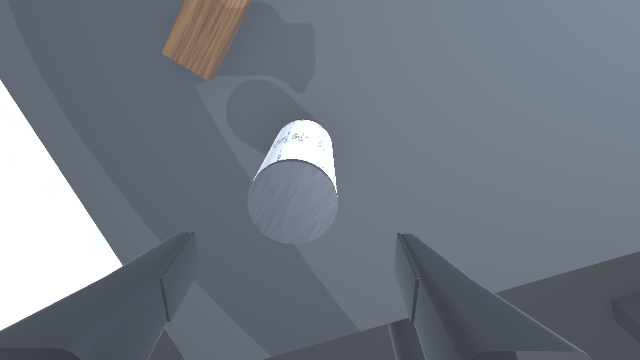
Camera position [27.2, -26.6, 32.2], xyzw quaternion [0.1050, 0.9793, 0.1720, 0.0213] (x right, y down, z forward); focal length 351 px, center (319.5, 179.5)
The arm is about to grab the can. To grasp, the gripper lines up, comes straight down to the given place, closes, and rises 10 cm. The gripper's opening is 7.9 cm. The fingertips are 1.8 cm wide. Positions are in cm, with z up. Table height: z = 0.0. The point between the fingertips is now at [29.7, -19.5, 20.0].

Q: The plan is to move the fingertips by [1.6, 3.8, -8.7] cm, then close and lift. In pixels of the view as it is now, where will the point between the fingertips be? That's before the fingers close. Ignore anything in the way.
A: [294, 235]

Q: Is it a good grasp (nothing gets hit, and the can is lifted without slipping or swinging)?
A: No

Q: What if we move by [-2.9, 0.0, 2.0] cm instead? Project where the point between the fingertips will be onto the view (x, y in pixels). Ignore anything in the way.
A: [374, 268]

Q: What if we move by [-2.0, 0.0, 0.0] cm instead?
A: [345, 242]

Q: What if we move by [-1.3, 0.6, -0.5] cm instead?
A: [331, 250]

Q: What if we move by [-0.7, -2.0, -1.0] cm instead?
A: [302, 192]

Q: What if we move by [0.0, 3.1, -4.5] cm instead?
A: [315, 256]

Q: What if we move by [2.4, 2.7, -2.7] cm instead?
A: [266, 277]

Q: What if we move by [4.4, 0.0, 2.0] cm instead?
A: [173, 303]
